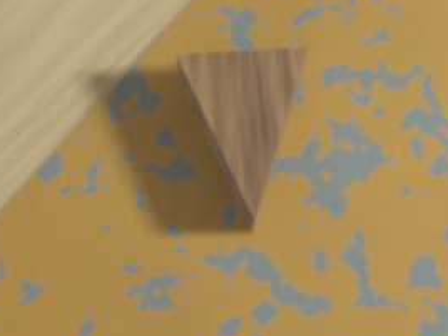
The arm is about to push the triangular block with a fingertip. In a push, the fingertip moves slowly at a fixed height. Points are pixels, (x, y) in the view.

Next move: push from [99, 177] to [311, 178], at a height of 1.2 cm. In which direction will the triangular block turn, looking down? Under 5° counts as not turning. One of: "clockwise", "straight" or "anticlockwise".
anticlockwise
